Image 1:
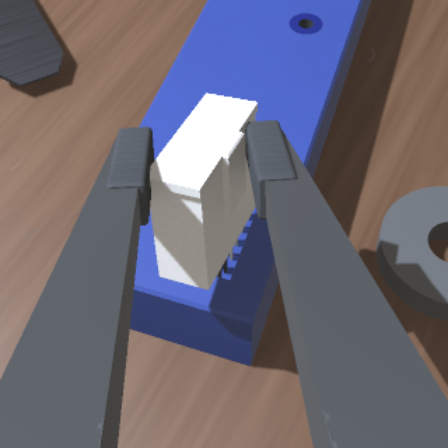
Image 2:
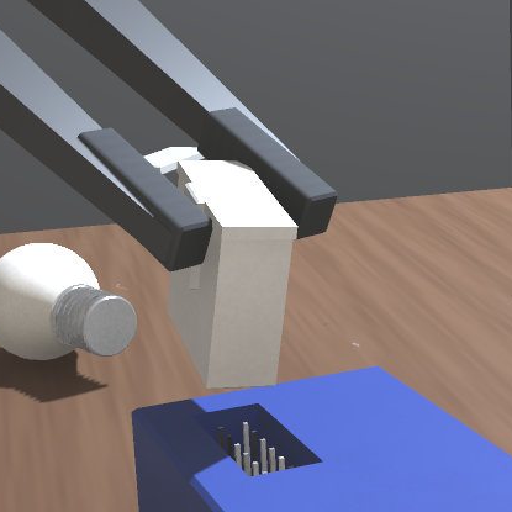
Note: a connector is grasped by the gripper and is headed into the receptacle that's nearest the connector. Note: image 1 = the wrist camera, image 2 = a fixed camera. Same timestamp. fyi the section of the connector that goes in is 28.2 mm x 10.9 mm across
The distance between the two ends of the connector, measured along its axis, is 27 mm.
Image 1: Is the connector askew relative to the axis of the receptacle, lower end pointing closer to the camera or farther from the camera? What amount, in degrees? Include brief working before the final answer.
Lower end at (211, 239)
20 mm back along its center line: (205, 165)
If it were straight, that would be at (208, 179)
The difference has a component of 16.1 px farther from the camera
At about 3.9 px/mm, that's 16.1 / 3.9 = 4.1 mm
Its top leans asin(4.1 / 20) = 12° that way, so its lower end points closer to the camera
So: closer, 12°
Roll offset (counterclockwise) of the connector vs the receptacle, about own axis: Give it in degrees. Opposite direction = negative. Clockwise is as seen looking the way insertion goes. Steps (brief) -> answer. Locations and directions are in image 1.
Across its lower end, its midline runs from (187, 233) to (234, 245)
Matched to the receptacle, that would run from (187, 234) to (235, 243)
So it's rolled about 4° clockwise
So: -4
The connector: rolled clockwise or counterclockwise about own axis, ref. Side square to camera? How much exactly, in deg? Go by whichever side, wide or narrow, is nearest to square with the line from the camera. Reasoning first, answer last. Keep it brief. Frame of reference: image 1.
Across its lower end, its midline runs from (187, 233) to (234, 245)
Square to the camera, that would run from (185, 240) to (236, 237)
So it's rolled about 26° clockwise
So: clockwise, 26°
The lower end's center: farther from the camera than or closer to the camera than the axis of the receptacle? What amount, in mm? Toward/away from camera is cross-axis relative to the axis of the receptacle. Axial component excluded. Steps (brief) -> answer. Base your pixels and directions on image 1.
Image 1: lower end at (211, 239), receptacle at (225, 223)
Image 2: lower end at (218, 347), receptacle at (254, 437)
Let g be the gap along the axis, d the offset away from image 1's camera, and s the offset to the right in image 1
s ≈ -3.3 mm
In image 1 it looks -3.2 mm out along the axis: 0.59 g + 0.81 d + 0.01 s = -3.2
In image 2 it looks 14.6 mm out along the axis: 0.93 g - 0.28 d - 0.22 s = 14.6
Solving: g = 11.3 mm, d = -12.1 mm
So: closer, 12.1 mm
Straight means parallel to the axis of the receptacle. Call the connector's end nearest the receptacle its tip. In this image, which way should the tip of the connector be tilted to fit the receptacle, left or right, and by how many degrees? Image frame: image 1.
Left, 2 degrees
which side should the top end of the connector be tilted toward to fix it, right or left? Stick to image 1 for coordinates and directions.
right
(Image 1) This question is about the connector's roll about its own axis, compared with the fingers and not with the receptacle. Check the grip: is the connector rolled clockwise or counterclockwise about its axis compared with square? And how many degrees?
clockwise, 25°
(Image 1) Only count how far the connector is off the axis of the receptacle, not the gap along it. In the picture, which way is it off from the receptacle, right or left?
left
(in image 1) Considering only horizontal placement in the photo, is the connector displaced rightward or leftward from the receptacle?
It's displaced leftward.
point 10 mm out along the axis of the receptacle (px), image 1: (224, 197)
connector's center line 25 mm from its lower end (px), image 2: (233, 202)
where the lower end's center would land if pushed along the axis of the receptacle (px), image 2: (222, 413)
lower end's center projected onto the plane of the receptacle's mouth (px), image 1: (212, 267)
